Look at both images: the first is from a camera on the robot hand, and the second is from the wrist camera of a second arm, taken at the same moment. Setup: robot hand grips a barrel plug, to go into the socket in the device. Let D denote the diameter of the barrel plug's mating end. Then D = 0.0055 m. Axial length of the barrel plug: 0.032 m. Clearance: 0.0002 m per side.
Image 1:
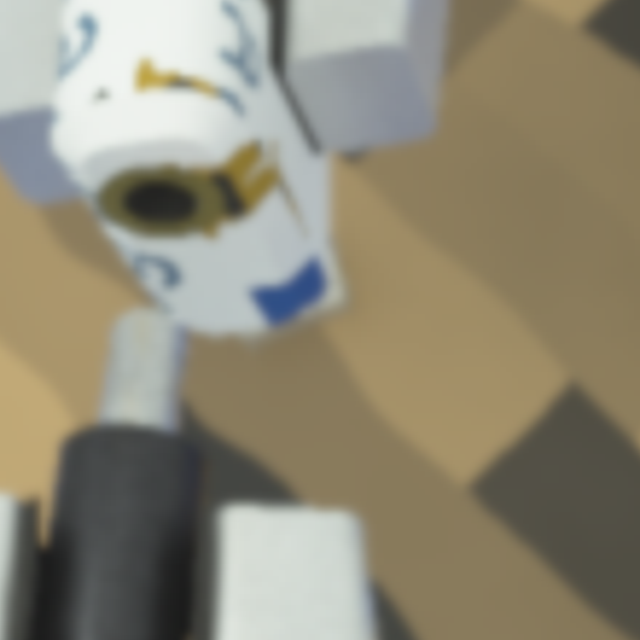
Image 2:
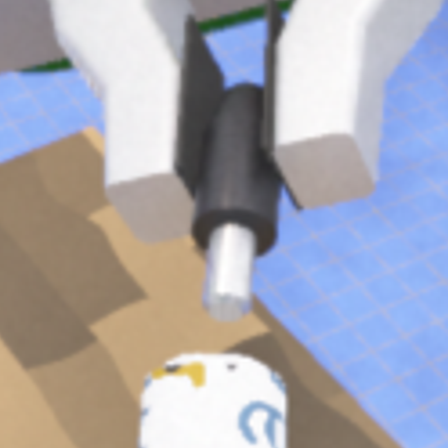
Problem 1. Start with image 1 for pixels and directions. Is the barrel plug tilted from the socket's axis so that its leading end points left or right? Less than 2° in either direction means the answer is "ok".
Right

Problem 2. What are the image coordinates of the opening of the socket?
[160, 202]

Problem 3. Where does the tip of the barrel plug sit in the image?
[152, 322]

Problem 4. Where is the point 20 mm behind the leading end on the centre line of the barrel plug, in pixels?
[117, 581]

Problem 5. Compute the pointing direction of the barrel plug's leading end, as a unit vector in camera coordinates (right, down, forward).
[0.10, -0.81, 0.57]

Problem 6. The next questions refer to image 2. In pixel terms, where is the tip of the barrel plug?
[225, 312]

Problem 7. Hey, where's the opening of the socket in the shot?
[222, 393]

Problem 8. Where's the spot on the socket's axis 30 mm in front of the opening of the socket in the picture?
[231, 181]

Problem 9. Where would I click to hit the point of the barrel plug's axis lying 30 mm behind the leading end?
[247, 114]

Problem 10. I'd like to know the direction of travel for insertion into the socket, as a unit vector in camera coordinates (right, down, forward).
[-0.02, 0.82, -0.58]

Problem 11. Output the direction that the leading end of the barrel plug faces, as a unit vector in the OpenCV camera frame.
[-0.08, 0.82, -0.56]

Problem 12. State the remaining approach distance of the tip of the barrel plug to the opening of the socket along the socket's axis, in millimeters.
10.5 mm

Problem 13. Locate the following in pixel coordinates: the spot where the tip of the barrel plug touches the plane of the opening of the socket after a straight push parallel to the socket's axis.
[222, 393]

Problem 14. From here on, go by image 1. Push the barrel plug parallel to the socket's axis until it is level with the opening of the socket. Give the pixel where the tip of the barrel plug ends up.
[160, 201]
